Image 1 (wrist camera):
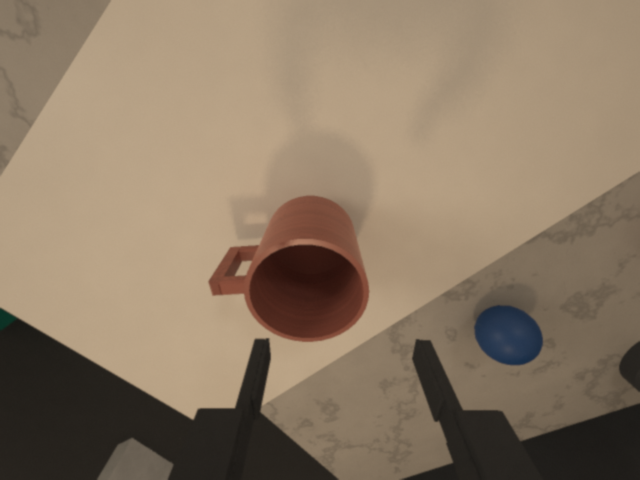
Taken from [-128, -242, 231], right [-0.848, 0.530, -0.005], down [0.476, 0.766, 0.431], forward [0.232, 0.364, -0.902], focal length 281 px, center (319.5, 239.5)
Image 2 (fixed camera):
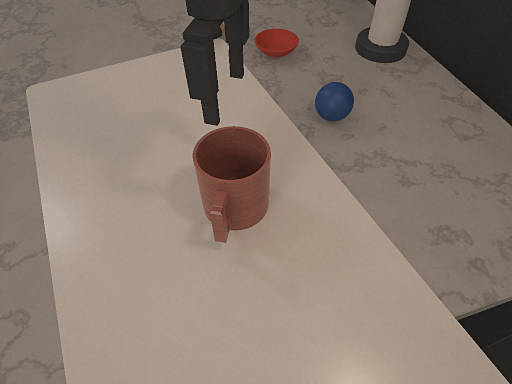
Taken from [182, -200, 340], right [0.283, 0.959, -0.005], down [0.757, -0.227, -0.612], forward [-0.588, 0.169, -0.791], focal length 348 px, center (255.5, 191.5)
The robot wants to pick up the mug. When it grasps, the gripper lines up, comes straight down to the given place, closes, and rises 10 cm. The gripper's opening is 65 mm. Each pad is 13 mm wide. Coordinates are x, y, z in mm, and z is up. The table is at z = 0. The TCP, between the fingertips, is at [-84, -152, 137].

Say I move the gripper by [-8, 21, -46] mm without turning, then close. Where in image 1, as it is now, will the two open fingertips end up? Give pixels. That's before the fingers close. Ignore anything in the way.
[312, 306] and [416, 307]

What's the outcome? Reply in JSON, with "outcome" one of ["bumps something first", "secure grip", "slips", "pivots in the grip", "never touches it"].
{"outcome": "never touches it"}
